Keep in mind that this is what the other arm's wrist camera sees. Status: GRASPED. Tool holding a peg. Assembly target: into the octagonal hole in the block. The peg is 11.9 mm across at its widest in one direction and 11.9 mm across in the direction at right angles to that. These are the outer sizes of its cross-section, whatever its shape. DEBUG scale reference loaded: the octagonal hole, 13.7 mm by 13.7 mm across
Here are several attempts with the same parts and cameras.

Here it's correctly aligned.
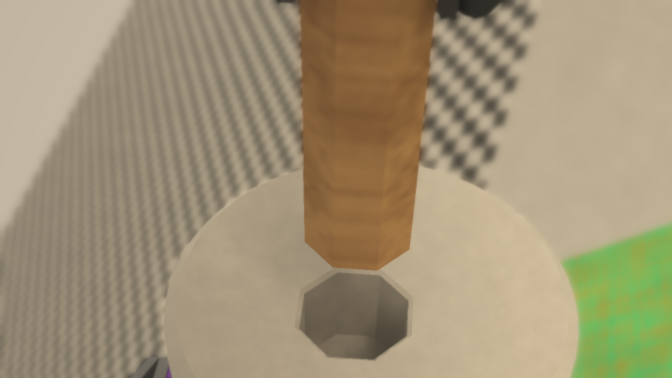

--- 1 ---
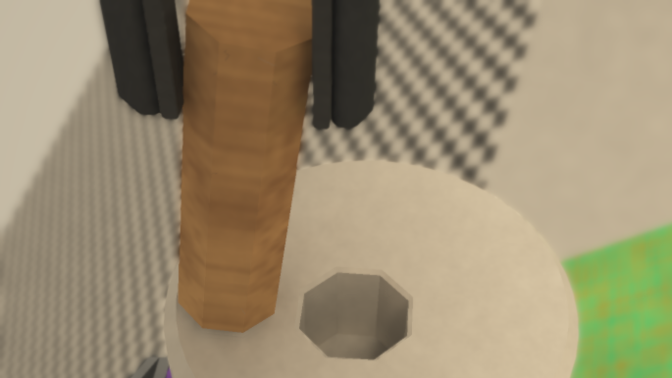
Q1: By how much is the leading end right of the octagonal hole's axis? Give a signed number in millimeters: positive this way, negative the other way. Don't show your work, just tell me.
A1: -15.8
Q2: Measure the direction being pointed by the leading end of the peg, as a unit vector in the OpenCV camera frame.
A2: [-0.23, 0.66, 0.72]

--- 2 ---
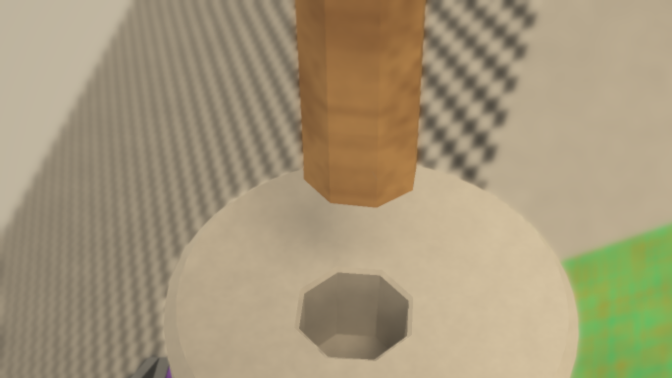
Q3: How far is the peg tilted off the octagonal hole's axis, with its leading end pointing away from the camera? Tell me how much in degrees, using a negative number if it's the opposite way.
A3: -5
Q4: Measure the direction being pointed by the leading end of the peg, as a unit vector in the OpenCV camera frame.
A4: [-0.06, 0.73, 0.68]

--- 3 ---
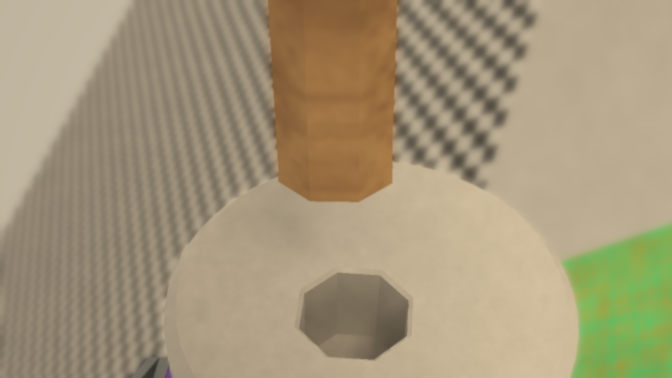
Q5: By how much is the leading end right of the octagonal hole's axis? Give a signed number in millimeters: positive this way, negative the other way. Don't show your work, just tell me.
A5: -2.7
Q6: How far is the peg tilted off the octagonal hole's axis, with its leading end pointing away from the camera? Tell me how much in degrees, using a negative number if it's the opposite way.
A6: -10
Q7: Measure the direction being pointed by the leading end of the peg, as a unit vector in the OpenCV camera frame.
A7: [-0.06, 0.78, 0.62]

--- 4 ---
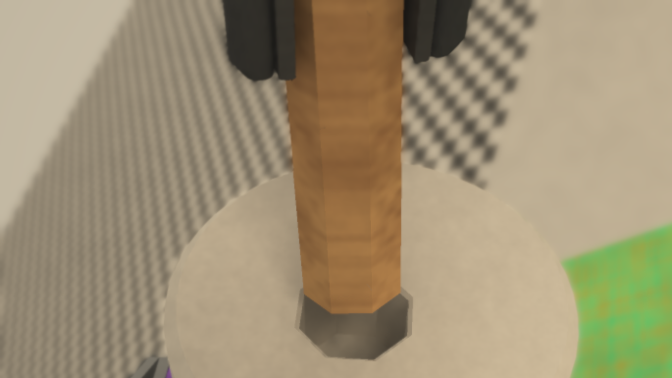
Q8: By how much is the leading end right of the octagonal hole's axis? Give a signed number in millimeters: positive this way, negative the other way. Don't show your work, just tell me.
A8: -0.5
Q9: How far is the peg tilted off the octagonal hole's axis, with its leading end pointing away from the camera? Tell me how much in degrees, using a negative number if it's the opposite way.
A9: -7
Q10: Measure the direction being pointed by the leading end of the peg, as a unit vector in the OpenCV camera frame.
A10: [-0.04, 0.76, 0.65]

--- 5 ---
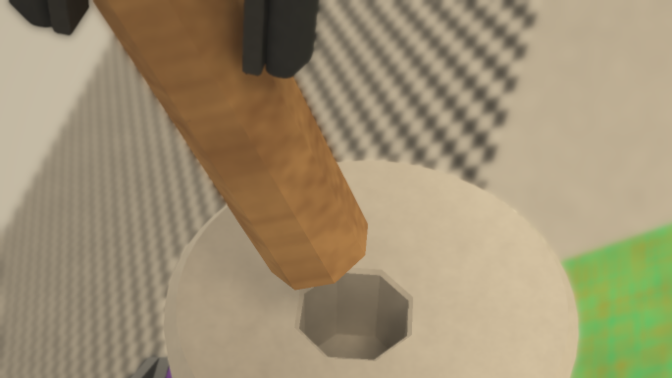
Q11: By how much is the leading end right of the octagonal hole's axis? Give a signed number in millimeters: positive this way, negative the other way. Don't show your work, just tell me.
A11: -4.5
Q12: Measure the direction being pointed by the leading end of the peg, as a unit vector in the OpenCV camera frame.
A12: [0.27, 0.64, 0.72]
